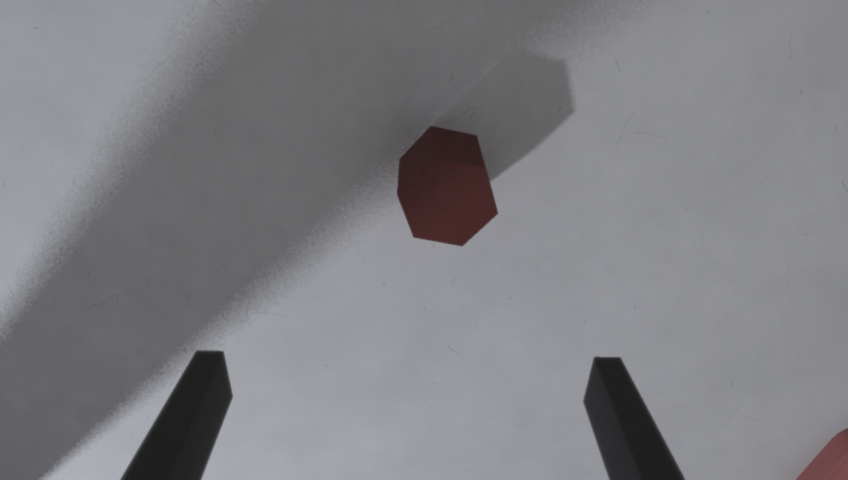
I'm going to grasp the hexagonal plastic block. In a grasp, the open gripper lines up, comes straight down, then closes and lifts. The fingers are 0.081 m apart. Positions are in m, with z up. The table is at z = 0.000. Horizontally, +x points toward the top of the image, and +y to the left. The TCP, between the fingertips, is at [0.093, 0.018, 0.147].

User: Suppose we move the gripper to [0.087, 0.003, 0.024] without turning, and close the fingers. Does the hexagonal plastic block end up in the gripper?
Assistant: Yes.

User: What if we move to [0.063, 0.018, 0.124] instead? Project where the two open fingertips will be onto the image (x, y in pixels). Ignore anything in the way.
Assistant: [271, 394] and [551, 398]

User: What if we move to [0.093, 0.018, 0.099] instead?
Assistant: [275, 259] and [545, 264]

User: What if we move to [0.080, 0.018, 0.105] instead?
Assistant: [277, 307] and [545, 311]

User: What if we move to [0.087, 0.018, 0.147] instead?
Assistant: [233, 395] and [584, 400]
